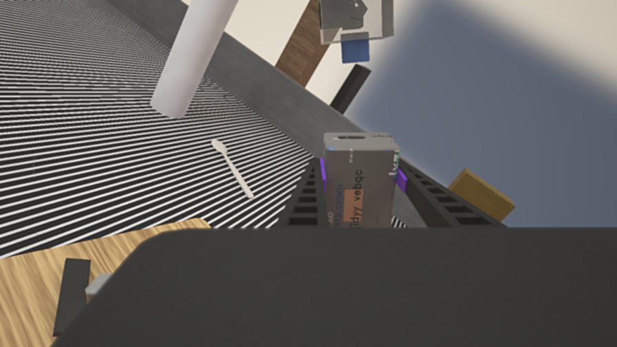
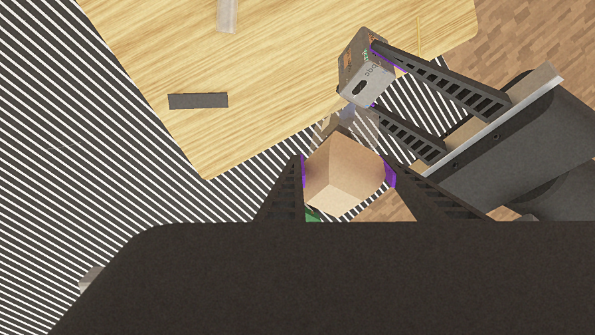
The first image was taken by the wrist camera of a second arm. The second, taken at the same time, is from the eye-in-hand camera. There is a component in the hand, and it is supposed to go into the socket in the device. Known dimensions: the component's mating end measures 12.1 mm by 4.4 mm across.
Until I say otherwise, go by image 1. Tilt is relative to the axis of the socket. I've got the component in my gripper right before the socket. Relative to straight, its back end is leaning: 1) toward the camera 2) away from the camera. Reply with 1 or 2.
2
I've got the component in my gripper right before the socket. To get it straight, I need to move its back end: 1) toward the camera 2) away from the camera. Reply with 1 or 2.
1
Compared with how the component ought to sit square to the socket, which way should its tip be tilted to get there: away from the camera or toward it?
Away from the camera
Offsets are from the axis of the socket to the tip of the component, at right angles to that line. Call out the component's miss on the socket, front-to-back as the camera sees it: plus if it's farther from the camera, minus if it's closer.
+12.0 mm
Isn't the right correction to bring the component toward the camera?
Yes
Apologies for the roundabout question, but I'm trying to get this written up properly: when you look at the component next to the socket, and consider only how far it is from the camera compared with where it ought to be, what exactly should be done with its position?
Move it closer to the camera
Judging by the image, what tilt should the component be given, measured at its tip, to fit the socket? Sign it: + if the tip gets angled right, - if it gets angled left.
-6°
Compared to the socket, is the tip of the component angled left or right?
Right.
